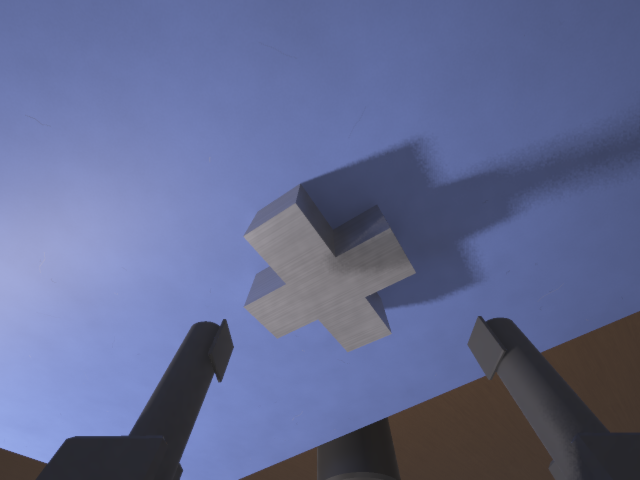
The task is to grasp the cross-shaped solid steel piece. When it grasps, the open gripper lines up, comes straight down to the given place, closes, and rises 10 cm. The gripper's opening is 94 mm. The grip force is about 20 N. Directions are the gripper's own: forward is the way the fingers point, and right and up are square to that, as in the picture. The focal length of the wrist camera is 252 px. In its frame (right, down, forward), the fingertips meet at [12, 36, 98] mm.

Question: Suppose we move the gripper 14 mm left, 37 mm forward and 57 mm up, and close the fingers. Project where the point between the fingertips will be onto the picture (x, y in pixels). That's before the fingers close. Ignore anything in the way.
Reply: [311, 162]

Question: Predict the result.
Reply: The fingers miss it, and close on air.

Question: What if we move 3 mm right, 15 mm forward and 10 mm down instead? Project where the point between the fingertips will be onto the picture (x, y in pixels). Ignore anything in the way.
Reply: [352, 320]

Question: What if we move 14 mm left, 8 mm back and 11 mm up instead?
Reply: [311, 329]

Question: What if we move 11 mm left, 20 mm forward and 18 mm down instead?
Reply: [322, 325]

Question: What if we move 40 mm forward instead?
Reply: [342, 271]

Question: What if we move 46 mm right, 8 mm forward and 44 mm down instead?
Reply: [436, 380]

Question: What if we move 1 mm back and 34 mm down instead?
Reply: [348, 387]

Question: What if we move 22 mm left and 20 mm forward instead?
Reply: [297, 298]

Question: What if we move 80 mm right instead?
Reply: [557, 329]
